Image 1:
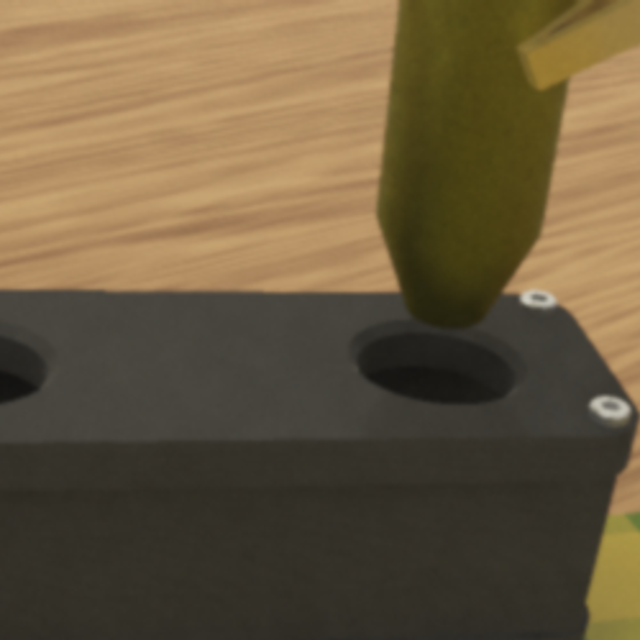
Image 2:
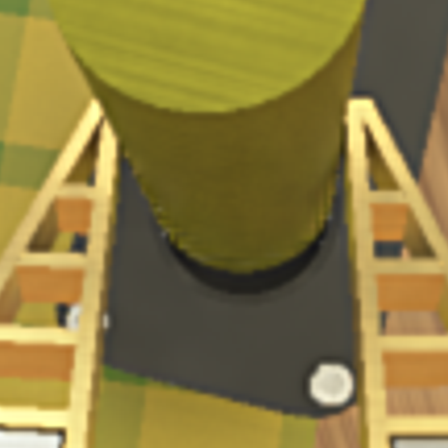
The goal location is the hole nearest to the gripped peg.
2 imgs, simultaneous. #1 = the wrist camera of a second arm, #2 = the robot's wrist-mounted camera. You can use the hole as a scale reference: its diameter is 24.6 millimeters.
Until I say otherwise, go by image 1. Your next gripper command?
Swing the gripped peg's top 4° away from the viewer, pivoting on its leading end. Then guide it straight in.
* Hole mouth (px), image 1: (437, 360)
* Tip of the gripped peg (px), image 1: (445, 308)
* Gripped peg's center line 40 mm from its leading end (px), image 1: (484, 42)
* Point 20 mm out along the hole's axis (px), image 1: (457, 236)
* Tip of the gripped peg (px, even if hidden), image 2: (245, 201)
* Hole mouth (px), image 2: (245, 210)
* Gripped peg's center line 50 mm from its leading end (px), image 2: (230, 103)
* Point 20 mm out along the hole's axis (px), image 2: (247, 187)
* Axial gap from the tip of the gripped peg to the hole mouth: 8.6 mm
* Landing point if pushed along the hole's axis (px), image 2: (245, 210)
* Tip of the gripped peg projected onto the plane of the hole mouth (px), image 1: (437, 360)

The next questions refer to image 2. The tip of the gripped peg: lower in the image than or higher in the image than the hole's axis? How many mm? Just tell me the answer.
0.0 mm
